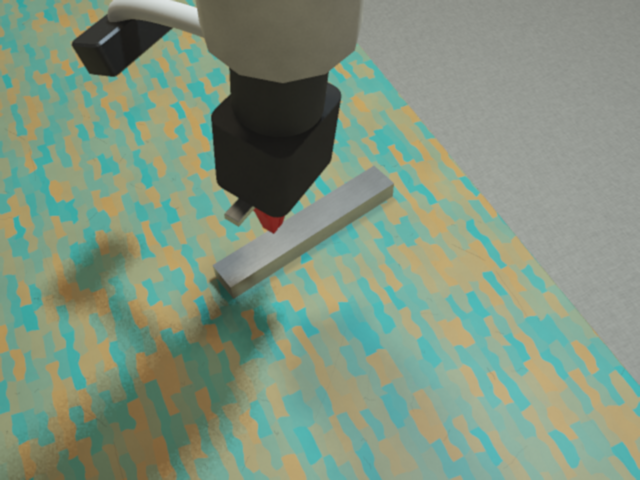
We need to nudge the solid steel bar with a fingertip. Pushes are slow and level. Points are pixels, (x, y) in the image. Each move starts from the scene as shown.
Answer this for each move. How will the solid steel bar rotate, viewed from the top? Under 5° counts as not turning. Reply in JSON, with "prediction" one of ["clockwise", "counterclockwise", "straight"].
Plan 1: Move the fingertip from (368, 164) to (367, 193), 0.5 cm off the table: {"prediction": "clockwise"}
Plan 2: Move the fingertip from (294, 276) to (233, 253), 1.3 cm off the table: {"prediction": "clockwise"}
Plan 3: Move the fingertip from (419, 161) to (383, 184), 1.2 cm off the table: {"prediction": "straight"}
